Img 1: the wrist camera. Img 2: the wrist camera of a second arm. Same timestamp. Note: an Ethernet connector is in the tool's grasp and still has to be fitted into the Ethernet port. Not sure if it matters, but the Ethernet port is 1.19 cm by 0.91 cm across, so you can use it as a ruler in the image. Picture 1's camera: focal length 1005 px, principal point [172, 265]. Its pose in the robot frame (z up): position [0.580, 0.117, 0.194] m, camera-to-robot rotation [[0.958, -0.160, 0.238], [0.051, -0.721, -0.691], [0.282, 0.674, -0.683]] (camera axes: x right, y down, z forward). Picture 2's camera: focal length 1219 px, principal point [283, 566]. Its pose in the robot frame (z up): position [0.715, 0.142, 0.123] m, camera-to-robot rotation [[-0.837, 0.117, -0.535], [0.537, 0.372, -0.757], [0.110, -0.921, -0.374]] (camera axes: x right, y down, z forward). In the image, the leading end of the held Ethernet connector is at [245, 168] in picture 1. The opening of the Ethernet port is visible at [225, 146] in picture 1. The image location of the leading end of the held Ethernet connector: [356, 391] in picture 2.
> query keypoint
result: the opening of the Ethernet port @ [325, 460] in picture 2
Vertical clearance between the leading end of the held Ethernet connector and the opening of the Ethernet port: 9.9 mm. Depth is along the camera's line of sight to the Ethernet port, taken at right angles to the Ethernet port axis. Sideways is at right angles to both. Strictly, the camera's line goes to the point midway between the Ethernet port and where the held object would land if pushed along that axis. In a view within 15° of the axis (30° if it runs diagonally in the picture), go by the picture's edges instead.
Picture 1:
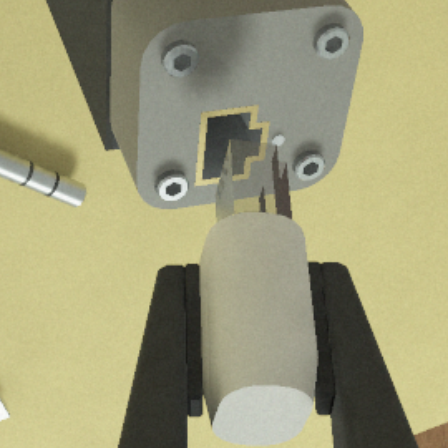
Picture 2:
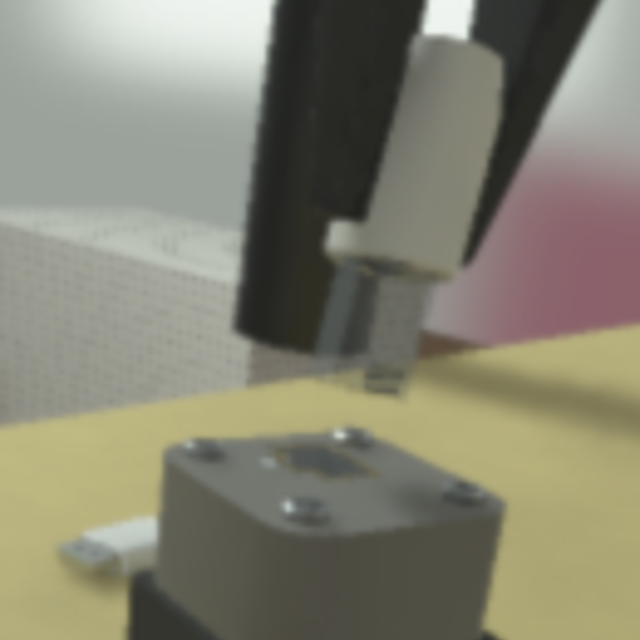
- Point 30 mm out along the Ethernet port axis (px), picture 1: [298, 280]
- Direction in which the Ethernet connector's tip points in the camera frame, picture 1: [0.00, -0.79, 0.61]
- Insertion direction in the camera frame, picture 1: [-0.28, -0.67, 0.68]
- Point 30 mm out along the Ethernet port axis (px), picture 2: [357, 215]
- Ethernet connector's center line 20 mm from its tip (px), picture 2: [399, 227]
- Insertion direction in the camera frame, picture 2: [-0.11, 0.92, 0.37]
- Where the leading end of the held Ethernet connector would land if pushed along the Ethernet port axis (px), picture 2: [346, 468]
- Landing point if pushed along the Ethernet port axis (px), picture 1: [223, 128]

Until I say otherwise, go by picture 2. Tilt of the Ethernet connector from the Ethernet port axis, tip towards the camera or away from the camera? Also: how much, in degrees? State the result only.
16 deg towards

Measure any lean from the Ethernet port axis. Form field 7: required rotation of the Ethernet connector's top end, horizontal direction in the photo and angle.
Left, 7°

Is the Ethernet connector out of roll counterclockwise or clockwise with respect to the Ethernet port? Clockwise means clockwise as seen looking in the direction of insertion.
Clockwise

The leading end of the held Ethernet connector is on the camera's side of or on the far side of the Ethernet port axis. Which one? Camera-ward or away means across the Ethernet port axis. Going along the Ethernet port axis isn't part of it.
Camera's side

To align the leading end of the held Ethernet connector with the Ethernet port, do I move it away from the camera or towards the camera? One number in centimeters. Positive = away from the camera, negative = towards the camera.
0.23

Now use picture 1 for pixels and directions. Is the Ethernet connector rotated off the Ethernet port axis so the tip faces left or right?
Right

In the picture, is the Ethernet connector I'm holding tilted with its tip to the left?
No
